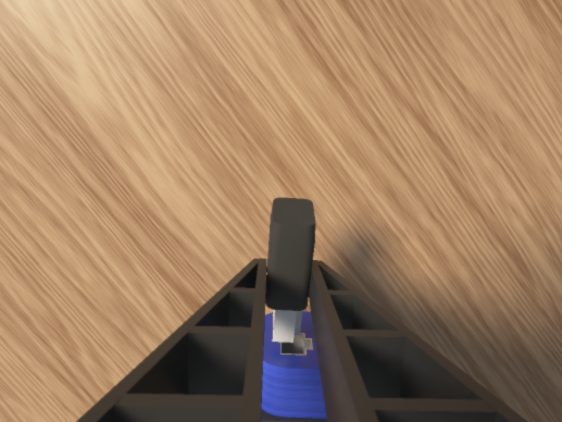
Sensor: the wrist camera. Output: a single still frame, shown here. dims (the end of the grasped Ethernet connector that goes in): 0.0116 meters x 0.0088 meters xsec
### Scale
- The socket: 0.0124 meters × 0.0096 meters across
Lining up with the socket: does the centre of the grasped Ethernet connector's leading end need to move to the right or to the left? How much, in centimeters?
right, 0.4 cm
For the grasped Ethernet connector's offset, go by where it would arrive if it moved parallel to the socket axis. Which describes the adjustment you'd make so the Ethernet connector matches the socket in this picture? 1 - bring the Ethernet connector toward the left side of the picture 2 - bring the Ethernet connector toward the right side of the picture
2
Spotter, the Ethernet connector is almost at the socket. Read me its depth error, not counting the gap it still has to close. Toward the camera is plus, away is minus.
-1 mm
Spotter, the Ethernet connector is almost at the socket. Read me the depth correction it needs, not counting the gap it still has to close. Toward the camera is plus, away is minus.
+1 mm
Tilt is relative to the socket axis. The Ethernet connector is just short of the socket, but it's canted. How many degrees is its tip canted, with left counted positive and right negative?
+2°
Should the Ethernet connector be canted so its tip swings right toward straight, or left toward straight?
Right
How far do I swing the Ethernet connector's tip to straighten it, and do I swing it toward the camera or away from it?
15°, toward the camera
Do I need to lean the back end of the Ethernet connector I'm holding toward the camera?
No.
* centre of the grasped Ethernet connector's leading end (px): (282, 329)
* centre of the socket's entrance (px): (293, 343)
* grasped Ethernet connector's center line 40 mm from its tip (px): (292, 224)
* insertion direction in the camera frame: [-0.04, 0.98, 0.19]
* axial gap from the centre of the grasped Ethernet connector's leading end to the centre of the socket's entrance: 0.4 cm
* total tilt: 16°
